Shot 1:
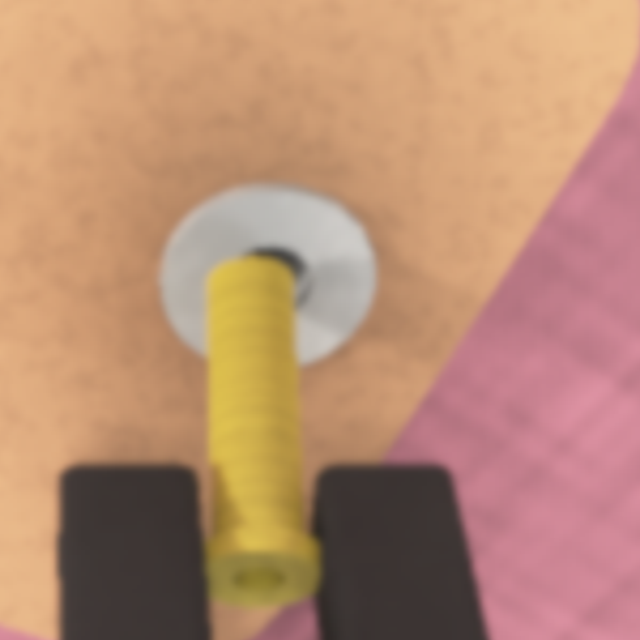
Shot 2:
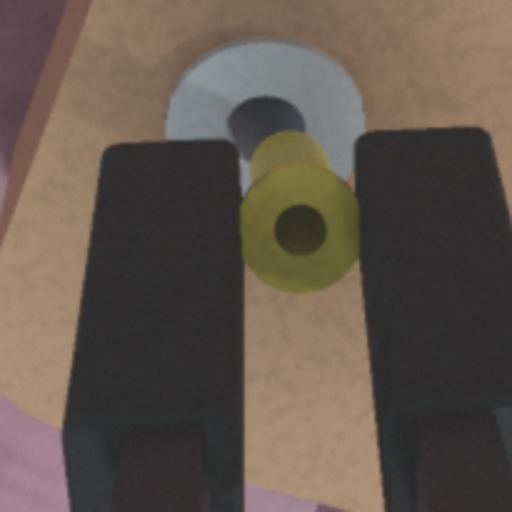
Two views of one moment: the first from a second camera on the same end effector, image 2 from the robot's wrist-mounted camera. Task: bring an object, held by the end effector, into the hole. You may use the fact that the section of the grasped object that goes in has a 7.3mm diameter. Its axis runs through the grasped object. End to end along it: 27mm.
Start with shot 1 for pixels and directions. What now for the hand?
Tilt the object's tail end 6° to the right and 21° nearer to the camera, pivoting on its tip. Shift the object 1.6 mm to the right and 2.7 mm further from the camera. Then guide it straight in.
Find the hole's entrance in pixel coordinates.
(269, 283)
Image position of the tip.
(250, 282)
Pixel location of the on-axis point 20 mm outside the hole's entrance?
(293, 427)
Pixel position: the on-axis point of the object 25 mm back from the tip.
(258, 551)
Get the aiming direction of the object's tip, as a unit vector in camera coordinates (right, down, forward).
[0.04, -0.85, 0.52]
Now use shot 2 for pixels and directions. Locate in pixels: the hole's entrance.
(265, 131)
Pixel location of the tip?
(289, 170)
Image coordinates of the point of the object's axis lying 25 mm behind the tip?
(299, 224)
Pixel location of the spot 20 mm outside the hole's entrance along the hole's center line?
(267, 253)
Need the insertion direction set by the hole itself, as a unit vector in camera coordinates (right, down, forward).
[-0.01, -0.45, 0.89]
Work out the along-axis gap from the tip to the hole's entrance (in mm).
3.3 mm
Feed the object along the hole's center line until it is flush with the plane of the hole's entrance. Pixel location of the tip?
(289, 151)
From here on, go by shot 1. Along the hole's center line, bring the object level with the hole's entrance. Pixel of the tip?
(246, 260)
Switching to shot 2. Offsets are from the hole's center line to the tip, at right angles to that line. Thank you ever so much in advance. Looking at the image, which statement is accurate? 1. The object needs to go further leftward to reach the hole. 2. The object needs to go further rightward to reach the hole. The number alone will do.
1
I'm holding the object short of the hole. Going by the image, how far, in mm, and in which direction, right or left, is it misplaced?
2.1 mm, right
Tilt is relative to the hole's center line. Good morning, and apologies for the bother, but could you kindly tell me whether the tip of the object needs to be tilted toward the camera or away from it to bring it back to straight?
Toward
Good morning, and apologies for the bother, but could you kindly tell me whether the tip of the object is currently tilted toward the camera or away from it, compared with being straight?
Away
